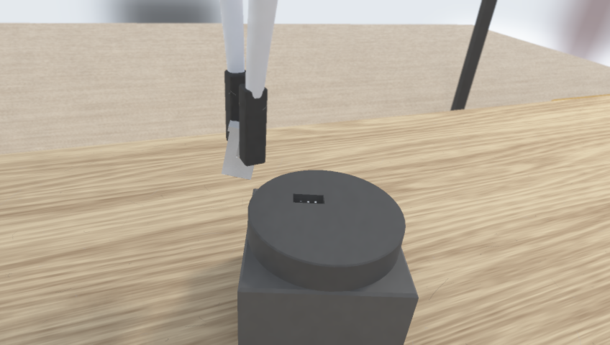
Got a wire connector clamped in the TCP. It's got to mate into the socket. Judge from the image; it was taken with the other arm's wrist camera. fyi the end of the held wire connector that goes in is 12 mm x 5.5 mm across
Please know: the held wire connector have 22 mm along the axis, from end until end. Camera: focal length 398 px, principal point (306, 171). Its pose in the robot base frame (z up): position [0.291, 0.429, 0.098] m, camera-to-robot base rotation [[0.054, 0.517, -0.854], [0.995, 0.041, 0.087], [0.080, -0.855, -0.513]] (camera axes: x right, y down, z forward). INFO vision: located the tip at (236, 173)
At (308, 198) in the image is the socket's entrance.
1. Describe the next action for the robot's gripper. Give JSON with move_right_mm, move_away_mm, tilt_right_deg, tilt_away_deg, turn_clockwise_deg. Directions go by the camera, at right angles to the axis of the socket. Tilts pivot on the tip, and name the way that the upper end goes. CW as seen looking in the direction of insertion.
{"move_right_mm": 29.4, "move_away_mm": -9.7, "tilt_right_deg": -11, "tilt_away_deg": 0, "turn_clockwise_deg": 1}
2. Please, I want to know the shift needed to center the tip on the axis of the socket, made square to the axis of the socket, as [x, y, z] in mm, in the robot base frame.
[9.8, 29.4, 0.0]
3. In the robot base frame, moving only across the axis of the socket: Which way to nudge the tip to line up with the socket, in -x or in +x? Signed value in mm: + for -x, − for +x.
-9.8
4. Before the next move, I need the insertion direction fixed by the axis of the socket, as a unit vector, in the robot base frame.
[0.00, 0.00, -1.00]
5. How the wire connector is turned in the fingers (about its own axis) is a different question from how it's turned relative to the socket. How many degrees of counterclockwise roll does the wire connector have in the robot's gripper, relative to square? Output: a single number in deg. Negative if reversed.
-24.6
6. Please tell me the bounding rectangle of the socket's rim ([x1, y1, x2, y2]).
[292, 193, 324, 203]
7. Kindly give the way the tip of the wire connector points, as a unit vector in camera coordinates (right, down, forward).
[-0.27, 0.83, 0.48]
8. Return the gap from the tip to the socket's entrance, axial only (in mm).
4.3 mm
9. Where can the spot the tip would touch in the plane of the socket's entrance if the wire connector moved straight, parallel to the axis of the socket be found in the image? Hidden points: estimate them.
(236, 182)
